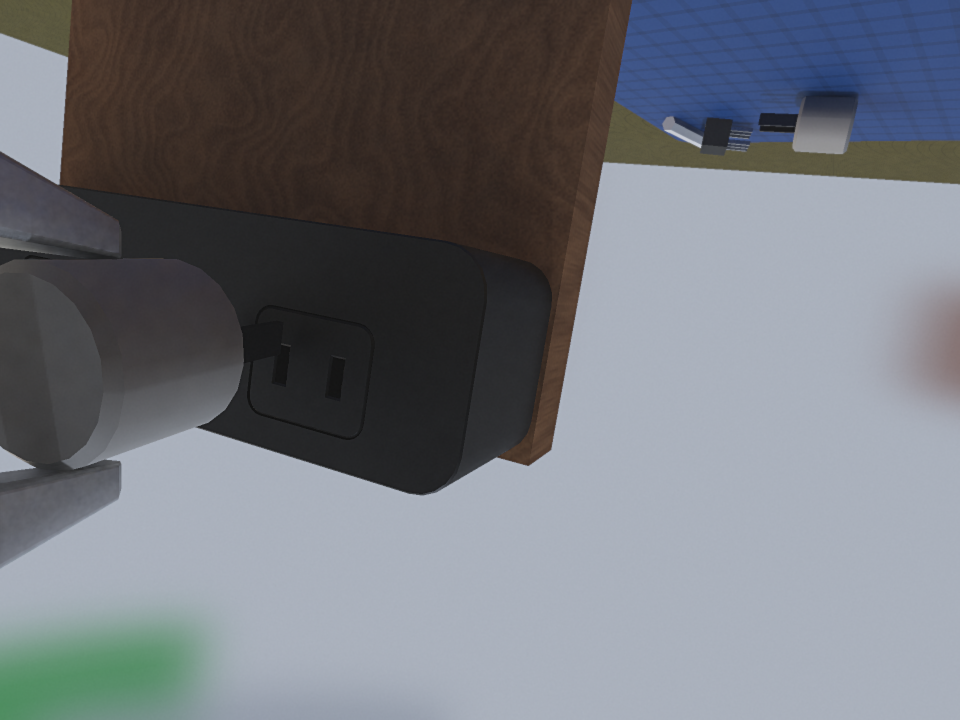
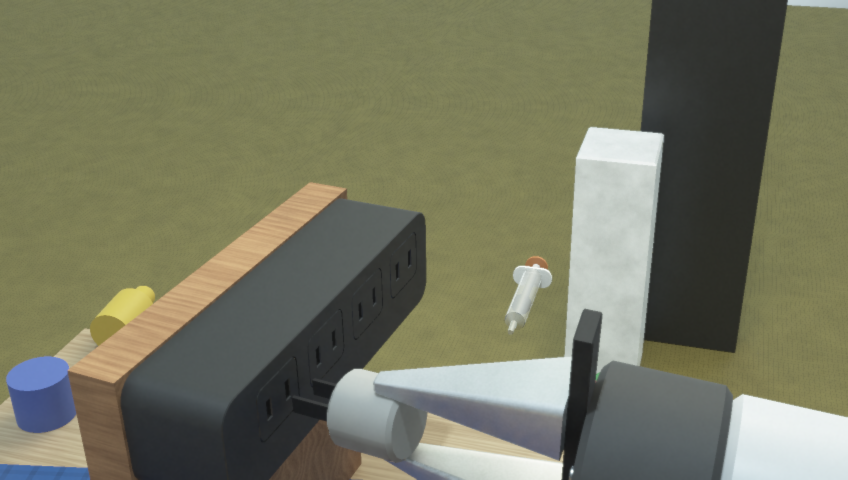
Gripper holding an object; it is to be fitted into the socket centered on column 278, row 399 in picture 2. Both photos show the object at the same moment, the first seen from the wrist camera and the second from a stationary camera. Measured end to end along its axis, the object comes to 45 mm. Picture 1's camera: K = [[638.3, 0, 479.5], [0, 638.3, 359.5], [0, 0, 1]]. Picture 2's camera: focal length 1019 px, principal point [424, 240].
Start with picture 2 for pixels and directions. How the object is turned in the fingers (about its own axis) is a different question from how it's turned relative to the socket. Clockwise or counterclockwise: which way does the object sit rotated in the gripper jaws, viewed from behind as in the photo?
Clockwise
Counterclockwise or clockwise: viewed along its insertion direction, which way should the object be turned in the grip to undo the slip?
It should be turned counterclockwise in the grip.
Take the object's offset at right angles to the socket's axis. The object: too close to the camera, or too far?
Too far
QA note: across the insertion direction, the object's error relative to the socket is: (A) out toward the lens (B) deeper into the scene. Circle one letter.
B
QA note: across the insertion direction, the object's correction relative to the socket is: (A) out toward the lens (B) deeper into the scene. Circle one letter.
A
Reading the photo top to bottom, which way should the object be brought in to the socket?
Toward the bottom
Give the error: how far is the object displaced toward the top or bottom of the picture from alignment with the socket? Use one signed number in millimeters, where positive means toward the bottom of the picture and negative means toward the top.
-4 mm
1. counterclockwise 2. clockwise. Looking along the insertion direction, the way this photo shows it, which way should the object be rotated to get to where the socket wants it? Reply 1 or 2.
1
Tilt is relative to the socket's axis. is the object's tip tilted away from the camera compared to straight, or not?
yes
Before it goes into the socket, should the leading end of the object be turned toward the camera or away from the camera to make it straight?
toward
